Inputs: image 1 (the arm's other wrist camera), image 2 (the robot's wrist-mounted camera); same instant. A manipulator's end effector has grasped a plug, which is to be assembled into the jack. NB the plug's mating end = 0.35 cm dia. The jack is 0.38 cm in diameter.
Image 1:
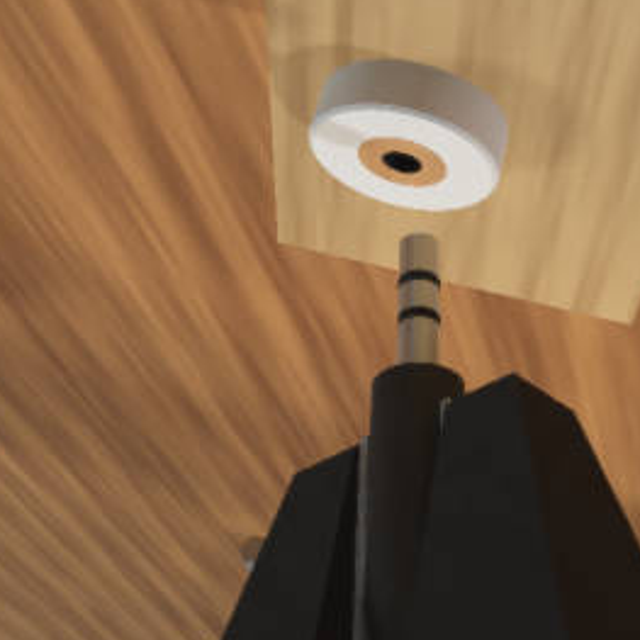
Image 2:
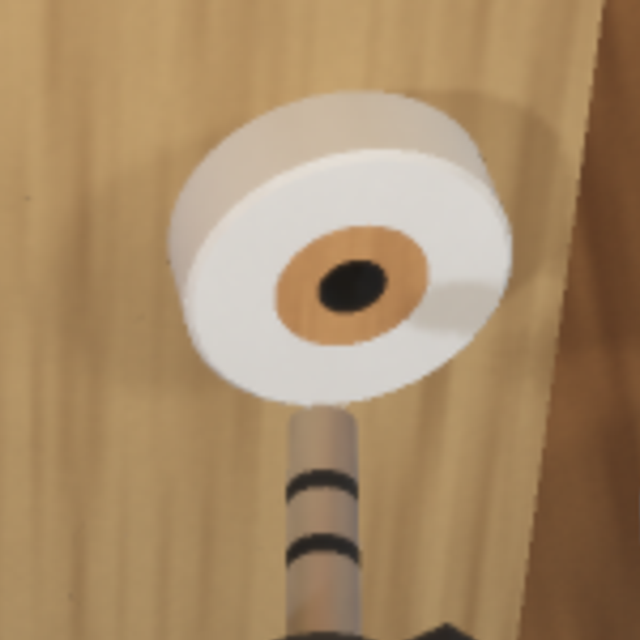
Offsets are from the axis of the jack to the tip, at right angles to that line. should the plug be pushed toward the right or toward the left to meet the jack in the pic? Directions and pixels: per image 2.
toward the right
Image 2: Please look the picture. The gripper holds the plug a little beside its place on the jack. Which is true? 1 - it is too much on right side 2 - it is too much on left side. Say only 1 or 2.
2
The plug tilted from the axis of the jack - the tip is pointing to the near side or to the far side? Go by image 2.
near side
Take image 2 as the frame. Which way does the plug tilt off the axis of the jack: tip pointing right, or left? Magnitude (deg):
14.2° right
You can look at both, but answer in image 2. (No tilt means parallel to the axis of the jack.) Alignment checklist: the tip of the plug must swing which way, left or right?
left
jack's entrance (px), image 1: [402, 162]
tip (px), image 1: [419, 239]
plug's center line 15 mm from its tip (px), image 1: [418, 399]
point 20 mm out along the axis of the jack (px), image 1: [345, 373]
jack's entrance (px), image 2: [352, 286]
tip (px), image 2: [322, 417]
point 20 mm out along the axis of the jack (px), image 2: [453, 585]
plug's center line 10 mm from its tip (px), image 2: [323, 597]
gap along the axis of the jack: 7.6 mm
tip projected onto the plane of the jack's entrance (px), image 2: [289, 311]
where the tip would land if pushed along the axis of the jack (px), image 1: [438, 163]
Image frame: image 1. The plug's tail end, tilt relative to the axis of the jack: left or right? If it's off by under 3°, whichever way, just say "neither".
right
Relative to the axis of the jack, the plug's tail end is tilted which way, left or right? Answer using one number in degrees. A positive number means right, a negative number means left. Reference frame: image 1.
11.2
